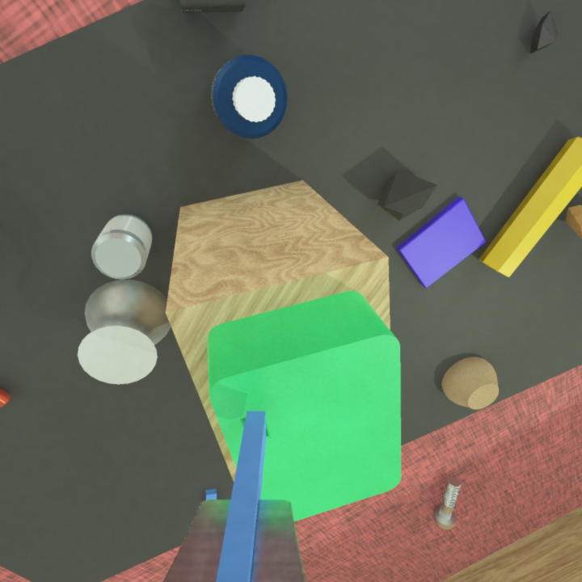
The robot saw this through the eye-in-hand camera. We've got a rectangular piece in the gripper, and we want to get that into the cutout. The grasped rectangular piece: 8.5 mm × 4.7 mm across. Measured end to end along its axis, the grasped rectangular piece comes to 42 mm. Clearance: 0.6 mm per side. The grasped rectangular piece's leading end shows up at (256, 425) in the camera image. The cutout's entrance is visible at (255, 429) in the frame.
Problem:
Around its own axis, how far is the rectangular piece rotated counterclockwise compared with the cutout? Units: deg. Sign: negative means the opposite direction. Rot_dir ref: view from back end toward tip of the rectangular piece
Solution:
-10
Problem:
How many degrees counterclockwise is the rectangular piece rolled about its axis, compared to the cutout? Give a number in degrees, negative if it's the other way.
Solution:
-10
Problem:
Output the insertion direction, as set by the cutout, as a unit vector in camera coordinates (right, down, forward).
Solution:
[-0.22, -0.47, 0.85]
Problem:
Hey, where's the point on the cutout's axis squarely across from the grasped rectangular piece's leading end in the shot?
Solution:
(257, 442)
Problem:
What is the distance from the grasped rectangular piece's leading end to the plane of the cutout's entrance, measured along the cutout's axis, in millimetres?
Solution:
4.5 mm
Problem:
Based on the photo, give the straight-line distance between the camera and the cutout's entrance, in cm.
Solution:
10.8 cm
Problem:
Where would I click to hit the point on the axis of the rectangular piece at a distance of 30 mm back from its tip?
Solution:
(241, 537)
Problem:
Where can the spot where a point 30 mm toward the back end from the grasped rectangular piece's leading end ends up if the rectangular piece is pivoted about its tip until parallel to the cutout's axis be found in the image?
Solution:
(278, 551)
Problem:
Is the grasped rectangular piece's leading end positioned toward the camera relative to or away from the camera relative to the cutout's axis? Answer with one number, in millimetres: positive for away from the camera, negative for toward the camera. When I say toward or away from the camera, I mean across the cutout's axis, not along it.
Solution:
-6.4
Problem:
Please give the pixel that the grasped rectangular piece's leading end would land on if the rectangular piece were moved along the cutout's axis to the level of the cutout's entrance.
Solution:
(254, 412)
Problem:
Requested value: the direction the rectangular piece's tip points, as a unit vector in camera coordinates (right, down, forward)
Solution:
[0.00, -0.32, 0.95]
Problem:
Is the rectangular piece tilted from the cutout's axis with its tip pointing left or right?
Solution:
Right
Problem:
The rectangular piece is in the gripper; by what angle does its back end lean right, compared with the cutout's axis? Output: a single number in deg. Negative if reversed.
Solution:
-12
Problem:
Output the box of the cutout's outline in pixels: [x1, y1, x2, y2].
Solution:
[240, 413, 268, 443]
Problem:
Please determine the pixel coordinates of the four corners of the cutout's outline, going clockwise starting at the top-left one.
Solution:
(240, 420), (262, 413), (268, 437), (248, 443)
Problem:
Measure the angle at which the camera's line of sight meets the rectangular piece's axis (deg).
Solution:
39°
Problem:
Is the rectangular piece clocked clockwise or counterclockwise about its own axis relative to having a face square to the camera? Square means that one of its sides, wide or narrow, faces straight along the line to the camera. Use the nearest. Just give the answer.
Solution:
Counterclockwise
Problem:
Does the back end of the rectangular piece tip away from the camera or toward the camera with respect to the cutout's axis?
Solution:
Toward
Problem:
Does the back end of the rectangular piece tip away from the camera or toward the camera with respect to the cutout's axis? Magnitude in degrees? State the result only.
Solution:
Toward, 11°
